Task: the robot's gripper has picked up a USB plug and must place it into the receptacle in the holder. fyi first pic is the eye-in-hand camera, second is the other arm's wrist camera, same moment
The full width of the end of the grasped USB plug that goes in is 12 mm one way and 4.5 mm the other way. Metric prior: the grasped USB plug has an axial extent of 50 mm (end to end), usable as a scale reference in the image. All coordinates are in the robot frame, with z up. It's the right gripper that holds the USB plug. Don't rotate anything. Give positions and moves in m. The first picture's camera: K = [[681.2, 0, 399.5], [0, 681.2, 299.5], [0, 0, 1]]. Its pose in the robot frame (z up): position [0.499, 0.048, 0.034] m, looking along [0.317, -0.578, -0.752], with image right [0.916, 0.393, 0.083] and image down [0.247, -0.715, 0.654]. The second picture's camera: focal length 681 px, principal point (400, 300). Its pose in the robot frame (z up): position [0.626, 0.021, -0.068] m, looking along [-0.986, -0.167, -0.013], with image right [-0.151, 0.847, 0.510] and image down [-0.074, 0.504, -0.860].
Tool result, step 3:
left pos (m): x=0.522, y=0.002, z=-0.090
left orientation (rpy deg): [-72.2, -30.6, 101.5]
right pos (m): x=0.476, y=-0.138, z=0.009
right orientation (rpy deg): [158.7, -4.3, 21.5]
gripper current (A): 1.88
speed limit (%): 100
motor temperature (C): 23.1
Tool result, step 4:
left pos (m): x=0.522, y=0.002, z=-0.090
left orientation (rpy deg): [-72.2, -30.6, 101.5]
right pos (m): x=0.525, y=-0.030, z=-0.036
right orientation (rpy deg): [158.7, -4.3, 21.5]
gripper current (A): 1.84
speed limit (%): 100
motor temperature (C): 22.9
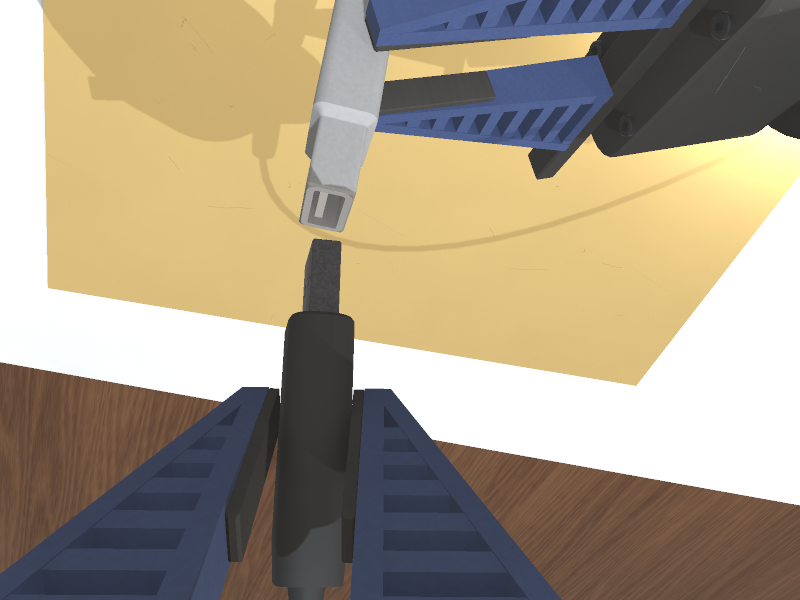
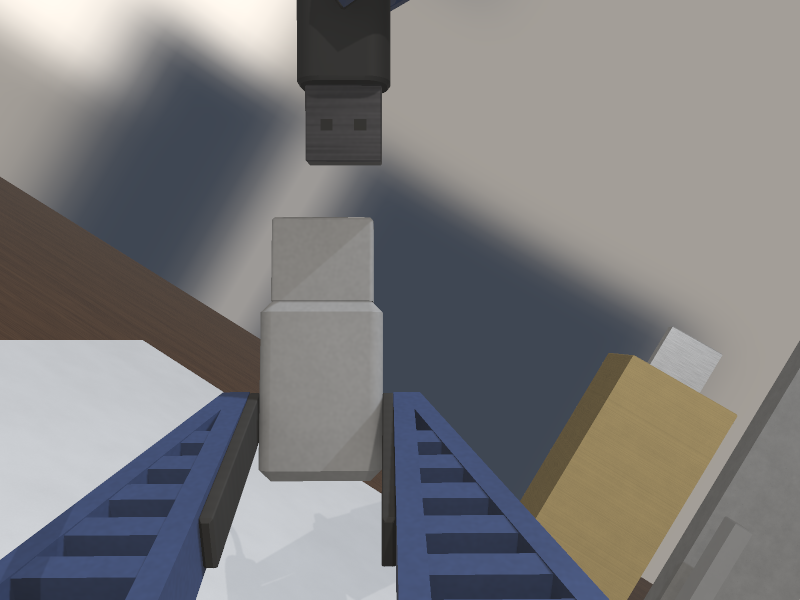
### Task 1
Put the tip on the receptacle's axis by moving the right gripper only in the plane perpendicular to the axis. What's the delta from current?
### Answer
x=0.000, y=-0.003, z=-0.002
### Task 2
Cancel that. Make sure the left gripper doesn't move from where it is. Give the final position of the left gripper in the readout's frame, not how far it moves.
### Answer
x=0.522, y=0.002, z=-0.090
